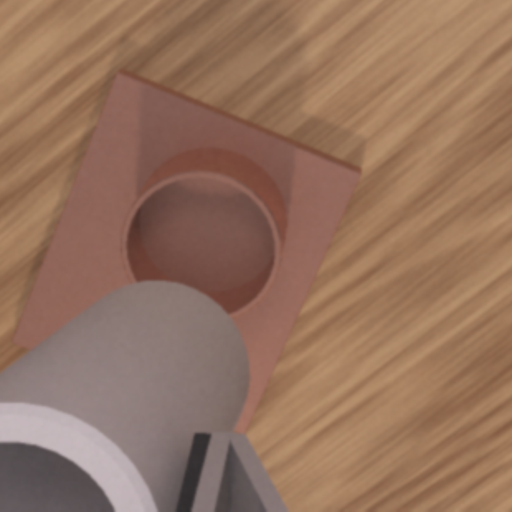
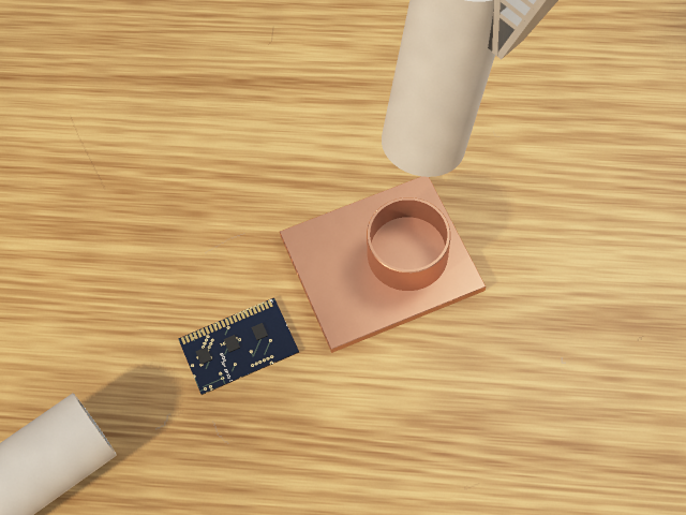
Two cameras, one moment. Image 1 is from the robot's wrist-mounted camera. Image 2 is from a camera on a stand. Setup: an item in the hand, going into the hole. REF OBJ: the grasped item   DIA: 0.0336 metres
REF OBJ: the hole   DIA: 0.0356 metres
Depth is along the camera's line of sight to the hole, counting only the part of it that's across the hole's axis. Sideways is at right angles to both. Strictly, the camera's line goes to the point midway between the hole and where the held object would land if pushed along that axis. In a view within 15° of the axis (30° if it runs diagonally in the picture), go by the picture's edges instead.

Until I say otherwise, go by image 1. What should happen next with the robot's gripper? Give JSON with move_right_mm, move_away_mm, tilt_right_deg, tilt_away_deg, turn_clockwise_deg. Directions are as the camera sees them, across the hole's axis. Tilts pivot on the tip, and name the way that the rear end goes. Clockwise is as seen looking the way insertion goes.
{"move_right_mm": -0.5, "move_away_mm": 4.6, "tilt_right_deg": 5, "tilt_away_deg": 11, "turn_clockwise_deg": 0}
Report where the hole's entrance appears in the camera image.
(200, 249)
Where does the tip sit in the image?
(156, 374)
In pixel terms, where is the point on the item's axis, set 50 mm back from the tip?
(93, 452)
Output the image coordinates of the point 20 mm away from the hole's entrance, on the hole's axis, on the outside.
(189, 279)
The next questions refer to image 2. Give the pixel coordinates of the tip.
(423, 143)
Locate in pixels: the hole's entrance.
(408, 234)
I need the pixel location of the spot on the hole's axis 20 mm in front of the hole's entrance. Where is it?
(409, 214)
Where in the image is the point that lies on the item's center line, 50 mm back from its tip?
(446, 52)
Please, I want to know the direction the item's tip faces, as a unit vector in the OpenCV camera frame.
[-0.11, 0.56, 0.82]
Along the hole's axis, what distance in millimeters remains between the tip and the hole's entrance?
78 mm
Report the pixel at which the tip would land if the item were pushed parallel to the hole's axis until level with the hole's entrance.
(417, 231)
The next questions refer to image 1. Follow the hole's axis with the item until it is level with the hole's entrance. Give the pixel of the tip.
(209, 232)
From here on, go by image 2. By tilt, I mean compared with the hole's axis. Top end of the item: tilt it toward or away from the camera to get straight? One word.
toward
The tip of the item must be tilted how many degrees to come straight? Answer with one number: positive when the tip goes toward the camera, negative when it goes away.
-10°
